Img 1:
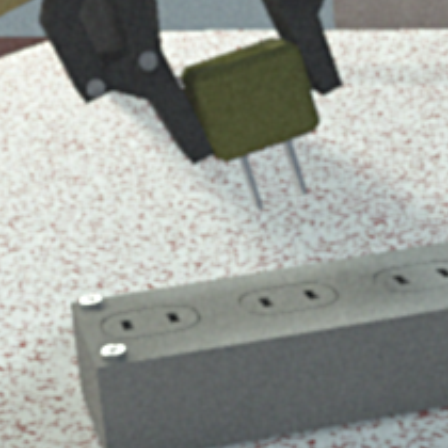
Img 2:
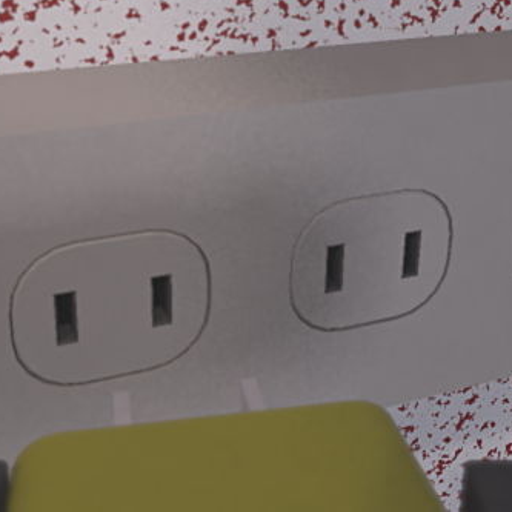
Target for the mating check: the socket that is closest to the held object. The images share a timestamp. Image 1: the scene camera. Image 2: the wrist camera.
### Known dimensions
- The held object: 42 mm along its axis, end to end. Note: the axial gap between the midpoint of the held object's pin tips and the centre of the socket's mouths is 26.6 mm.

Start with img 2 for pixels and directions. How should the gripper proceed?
Swing the held object's back end 9 degrees right and 8 degrees farther from the camera, pivoting on its leading end. Move the held object 2.4 mm left and 3.0 mm farther from the camera. Then guide it straight in.
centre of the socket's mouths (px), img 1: (288, 298)
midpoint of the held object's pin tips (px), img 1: (280, 200)
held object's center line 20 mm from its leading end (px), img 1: (259, 131)
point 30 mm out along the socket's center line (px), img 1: (278, 192)
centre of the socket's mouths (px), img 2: (114, 309)
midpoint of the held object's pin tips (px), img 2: (185, 410)
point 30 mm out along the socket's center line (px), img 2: (183, 466)
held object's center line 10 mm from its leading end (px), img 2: (198, 475)
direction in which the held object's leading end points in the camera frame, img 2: [-0.16, -0.23, 0.96]
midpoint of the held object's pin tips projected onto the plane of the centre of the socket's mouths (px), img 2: (123, 283)
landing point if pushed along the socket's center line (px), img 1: (289, 293)
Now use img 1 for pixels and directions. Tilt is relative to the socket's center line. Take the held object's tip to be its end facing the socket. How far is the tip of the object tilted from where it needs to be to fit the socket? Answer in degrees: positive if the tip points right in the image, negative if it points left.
+12°
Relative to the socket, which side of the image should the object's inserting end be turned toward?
Left
